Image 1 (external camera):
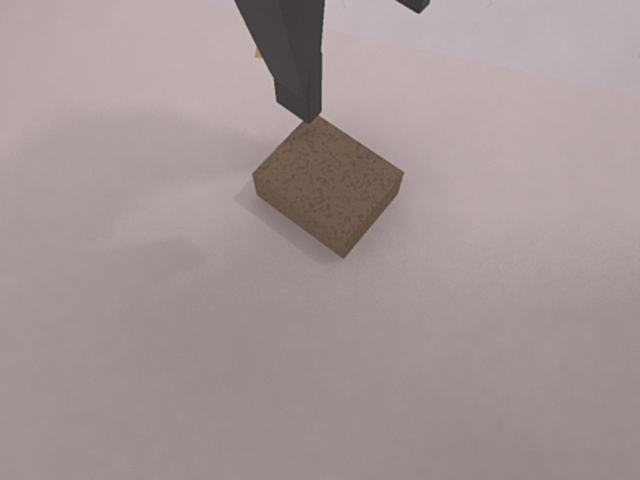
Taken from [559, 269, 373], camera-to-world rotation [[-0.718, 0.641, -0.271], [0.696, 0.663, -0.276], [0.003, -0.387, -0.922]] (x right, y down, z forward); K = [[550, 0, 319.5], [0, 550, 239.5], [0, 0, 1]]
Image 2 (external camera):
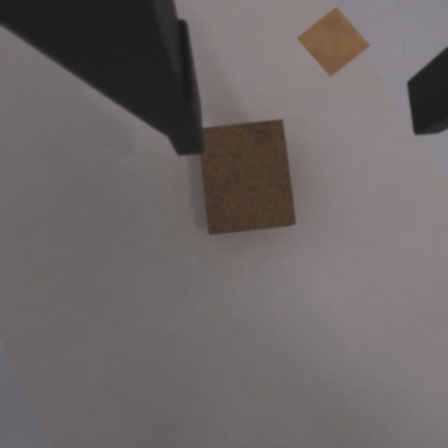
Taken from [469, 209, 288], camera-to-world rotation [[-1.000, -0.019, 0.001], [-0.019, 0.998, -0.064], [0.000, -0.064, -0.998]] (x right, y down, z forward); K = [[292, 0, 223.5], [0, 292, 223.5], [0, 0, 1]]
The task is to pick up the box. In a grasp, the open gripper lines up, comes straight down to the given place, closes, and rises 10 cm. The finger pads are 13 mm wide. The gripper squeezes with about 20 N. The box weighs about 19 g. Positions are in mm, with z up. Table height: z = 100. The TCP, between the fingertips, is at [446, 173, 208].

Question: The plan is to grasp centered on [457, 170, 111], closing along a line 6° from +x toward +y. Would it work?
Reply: Yes
